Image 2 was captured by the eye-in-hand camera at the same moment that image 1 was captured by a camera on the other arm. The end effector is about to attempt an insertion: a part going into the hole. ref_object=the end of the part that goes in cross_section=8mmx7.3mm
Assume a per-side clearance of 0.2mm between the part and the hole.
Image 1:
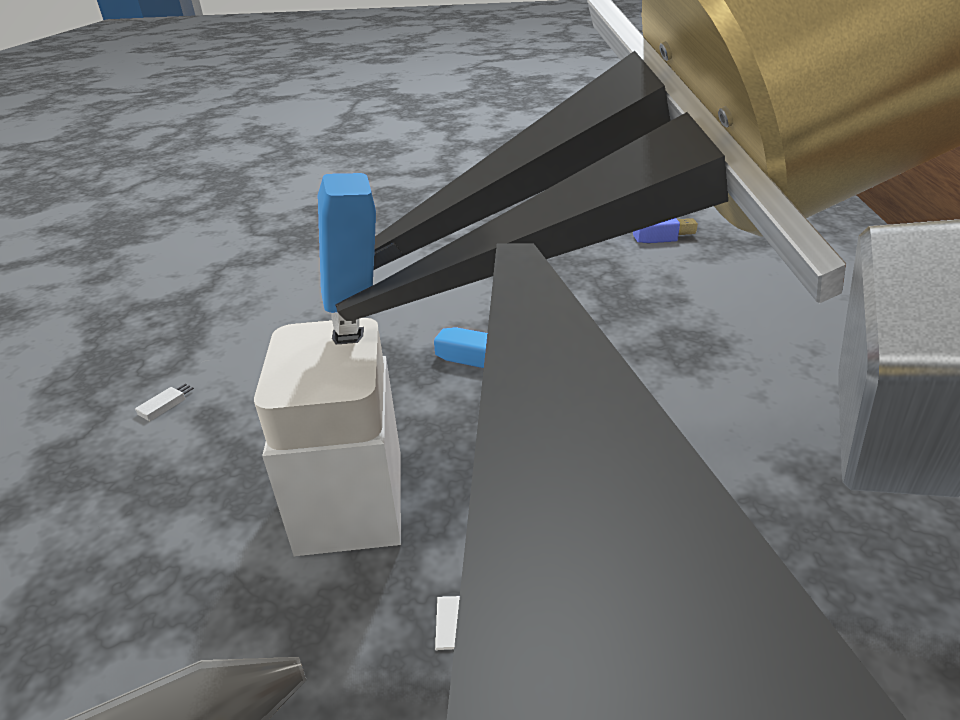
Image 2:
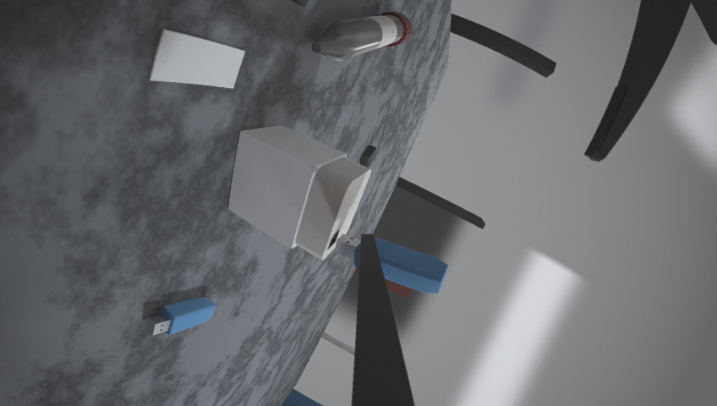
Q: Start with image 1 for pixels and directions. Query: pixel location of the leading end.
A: [346, 326]
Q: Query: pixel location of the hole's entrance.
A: [347, 335]
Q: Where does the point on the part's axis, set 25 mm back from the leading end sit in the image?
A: [346, 266]
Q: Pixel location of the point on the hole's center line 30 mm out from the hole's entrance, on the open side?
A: [331, 249]
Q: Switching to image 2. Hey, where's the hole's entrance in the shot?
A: [333, 239]
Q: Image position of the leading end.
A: [340, 242]
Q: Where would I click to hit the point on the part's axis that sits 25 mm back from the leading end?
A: [385, 259]
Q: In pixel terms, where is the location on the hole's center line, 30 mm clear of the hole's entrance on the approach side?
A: [387, 267]
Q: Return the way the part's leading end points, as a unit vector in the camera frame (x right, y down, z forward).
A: [-0.86, -0.25, 0.45]
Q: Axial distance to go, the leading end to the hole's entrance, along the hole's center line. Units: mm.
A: 4 mm
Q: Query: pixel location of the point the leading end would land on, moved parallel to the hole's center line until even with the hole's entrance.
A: [333, 239]
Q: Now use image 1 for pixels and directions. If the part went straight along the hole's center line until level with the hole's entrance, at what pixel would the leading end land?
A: [347, 335]
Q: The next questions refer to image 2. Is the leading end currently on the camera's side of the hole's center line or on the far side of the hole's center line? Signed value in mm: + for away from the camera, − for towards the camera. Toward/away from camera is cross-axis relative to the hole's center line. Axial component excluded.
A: 0
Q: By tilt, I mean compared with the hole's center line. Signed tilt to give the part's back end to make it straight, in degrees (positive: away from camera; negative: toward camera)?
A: +17°
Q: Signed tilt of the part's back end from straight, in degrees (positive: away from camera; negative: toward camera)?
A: -17°
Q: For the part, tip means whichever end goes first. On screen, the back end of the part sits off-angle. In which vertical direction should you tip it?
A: Down
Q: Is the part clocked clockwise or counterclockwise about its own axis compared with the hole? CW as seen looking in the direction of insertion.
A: counterclockwise
